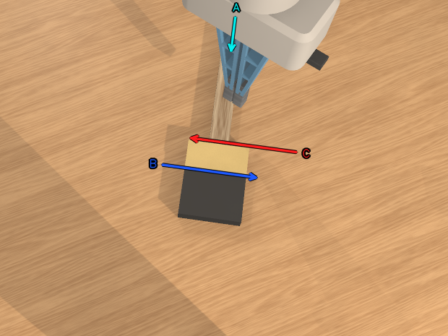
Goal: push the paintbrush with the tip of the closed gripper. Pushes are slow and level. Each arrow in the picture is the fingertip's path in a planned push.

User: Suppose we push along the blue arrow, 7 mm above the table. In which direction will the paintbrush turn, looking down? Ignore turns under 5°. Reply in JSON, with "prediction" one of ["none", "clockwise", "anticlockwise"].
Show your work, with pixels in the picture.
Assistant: The push goes from (162, 164) to (255, 177).
In the picture, it goes mostly right.
The center of mass is at (218, 144).
The push's line passes below the center of mass.
Pushing right, below the center of mass, turns it counterclockwise.
Answer: {"prediction": "anticlockwise"}
